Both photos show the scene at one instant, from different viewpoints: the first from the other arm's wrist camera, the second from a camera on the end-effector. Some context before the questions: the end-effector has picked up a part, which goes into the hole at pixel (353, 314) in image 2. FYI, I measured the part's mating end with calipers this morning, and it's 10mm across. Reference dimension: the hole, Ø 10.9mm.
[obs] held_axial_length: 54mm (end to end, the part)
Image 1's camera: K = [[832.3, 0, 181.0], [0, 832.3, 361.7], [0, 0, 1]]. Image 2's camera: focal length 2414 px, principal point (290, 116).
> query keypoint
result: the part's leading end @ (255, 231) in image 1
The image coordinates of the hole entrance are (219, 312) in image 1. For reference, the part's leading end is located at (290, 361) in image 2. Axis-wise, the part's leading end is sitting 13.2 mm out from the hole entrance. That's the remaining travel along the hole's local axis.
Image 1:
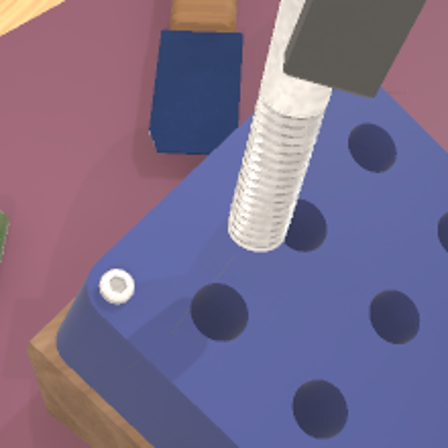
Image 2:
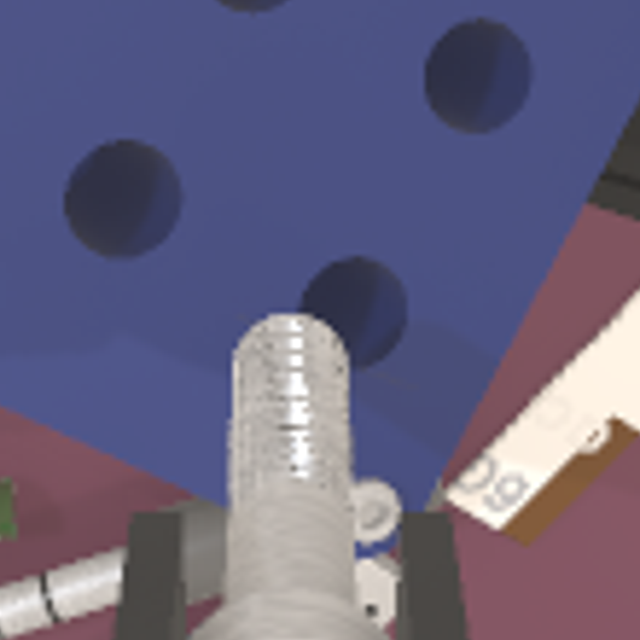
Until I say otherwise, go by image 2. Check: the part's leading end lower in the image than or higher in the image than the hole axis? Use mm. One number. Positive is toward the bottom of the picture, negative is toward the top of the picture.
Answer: 0
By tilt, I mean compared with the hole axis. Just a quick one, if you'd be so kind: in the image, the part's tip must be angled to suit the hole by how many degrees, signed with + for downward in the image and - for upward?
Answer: +13°
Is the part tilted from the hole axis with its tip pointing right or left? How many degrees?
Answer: right, 17°
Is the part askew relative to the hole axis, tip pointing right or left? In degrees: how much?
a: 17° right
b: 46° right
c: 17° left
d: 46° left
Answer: a
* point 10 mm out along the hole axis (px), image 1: (239, 294)
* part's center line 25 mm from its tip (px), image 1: (289, 109)
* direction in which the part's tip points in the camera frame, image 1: [-0.12, 0.56, 0.82]
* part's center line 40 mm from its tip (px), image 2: (290, 626)
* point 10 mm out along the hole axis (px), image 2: (390, 340)
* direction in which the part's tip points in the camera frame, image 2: [0.00, -0.38, 0.92]
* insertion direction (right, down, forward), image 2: [-0.31, -0.16, 0.94]
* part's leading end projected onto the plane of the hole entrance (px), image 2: (247, 325)
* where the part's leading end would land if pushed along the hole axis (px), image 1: (228, 259)
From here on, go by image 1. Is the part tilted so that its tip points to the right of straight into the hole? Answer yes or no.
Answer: yes
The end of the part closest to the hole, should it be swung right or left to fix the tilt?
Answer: It should be swung left.
